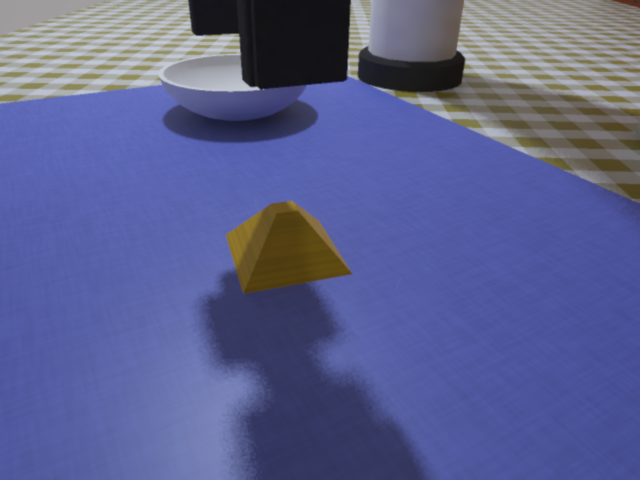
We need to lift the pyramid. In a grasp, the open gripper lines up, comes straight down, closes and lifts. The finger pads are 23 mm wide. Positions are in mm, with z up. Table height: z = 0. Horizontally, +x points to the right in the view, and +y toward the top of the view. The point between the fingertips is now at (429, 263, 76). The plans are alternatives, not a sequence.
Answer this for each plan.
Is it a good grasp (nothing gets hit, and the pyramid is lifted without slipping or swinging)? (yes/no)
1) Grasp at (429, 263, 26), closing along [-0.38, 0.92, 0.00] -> no
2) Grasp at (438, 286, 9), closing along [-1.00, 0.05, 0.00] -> no
